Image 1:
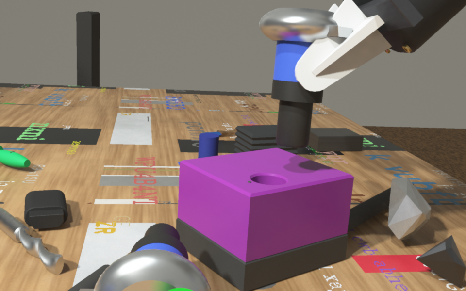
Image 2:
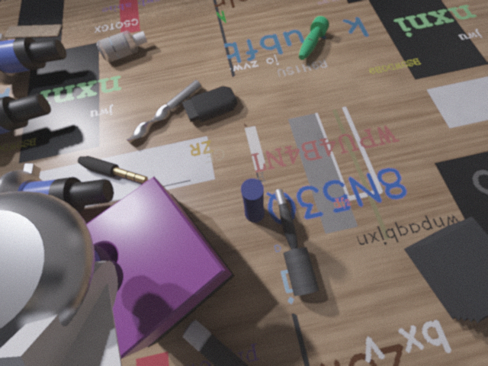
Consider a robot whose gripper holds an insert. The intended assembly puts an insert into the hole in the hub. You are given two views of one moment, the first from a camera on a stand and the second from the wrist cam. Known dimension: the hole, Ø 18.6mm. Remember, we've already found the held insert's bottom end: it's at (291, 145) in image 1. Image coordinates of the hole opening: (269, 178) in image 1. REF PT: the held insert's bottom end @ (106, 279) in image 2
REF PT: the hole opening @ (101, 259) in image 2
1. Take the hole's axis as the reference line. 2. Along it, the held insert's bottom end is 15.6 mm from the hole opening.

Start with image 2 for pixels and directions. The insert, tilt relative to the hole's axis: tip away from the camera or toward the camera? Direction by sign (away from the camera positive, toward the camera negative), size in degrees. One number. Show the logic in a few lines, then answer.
If it were straight, the insert would be seen about 29° from end-on
It's seen about 24° from end-on
Its tail end leans 29 - 24 = 5° toward the camera, so its tip points away from the camera
Answer: 5

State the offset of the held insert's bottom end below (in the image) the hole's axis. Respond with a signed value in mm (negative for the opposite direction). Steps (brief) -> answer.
Tip at (106, 279), hole at (101, 259)
Gap along the axis ≈ 15.6 mm
Pushed straight in, it lands at (121, 280)
Its miss has a component of 18.5 px down in the image
Scale that way ≈ 1.98 px/mm
Offset = 18.5 / 1.98 = 9.3 mm
Answer: 9.3

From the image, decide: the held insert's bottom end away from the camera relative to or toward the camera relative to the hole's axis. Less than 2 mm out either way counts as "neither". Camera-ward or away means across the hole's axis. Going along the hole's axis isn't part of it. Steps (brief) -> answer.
Image 2: tip at (106, 279), hole at (101, 259)
Image 1: tip at (291, 145), hole at (269, 178)
Let g be the gap along the axis, d the offset away from image 2's camera, and s the offset downward in image 2
s ≈ 9.4 mm
In image 2 it looks -5.4 mm out along the axis: 0.51 g + 0.86 d - 0.04 s = -5.4
In image 1 it looks 19.2 mm out along the axis: 0.95 g - 0.3 d - 0.03 s = 19.2
Solving: g = 15.7 mm, d = -15.2 mm
Answer: toward
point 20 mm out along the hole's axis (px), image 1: (272, 141)
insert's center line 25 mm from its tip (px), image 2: (78, 277)
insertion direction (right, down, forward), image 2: [0.05, 0.38, 0.92]
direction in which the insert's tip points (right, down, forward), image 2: [-0.03, 0.36, 0.93]
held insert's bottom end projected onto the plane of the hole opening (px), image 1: (289, 172)

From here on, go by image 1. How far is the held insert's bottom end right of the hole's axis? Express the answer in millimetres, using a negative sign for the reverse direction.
10.5

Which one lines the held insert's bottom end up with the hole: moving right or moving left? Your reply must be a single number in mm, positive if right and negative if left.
-10.5
